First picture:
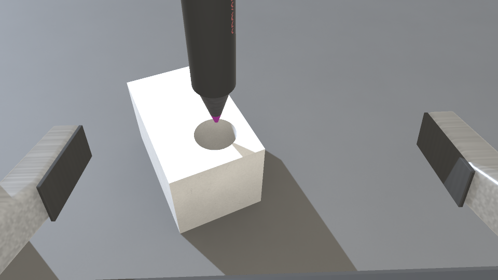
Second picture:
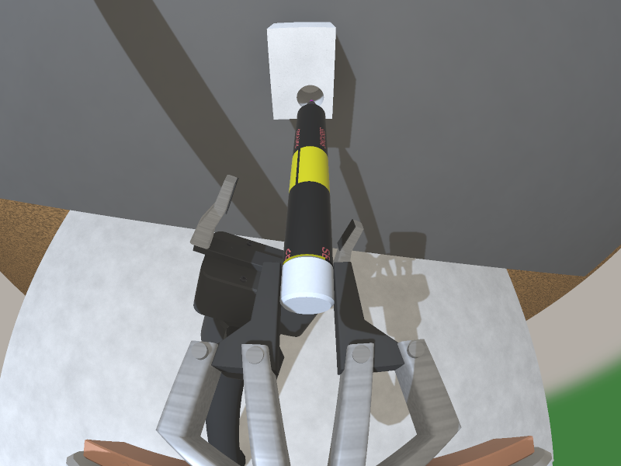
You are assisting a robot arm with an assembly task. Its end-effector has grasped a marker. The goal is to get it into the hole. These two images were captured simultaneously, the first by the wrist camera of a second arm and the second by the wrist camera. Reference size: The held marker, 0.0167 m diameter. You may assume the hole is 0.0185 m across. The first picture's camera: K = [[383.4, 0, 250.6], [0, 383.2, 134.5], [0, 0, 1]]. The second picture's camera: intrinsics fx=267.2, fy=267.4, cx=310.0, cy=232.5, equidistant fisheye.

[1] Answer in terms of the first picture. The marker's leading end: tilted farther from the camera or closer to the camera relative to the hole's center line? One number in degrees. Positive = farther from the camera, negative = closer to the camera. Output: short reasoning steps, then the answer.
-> If it were straight, the marker would be seen about 45° from end-on
It's seen about 41° from end-on
Its rear end leans 45 - 41 = 4° closer to the camera, so its leading end points farther from the camera
Answer: 4

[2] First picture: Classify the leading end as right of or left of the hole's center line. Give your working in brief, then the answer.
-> Leading end at x=216, y=121, hole at x=215, y=133
Gap along the axis ≈ 7.2 mm
Pushed straight in, it lands at x=217, y=132
Its miss has a component of 1.6 px right
Scale that way ≈ 2.32 px/mm
Offset = 1.6 / 2.32 = 0.7 mm
Answer: right

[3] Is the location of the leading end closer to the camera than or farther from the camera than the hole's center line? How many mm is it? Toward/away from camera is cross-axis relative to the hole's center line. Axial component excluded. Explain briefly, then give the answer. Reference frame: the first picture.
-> The first picture: leading end at x=216, y=121, hole at x=215, y=133
The second picture: leading end at x=311, y=100, hole at x=310, y=97
Let g be the gap along the axis, d the offset away from the first picture's camera, and s the offset to the right in the first picture
s ≈ 0.7 mm
In the first picture it looks 5.3 mm out along the axis: 0.68 g + 0.73 d = 5.3
In the second picture it looks 2.4 mm out along the axis: 0.36 g - 0.87 d + 0.35 s = 2.4
Solving: g = 7.2 mm, d = 0.5 mm
Answer: farther, 0.5 mm
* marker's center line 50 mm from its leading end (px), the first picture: x=209, y=17
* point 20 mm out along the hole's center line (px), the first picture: x=213, y=99
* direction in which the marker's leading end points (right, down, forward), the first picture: [-0.03, 0.63, 0.77]
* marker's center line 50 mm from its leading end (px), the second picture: x=310, y=141
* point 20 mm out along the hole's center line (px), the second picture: x=310, y=108
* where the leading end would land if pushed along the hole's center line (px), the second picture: x=311, y=97
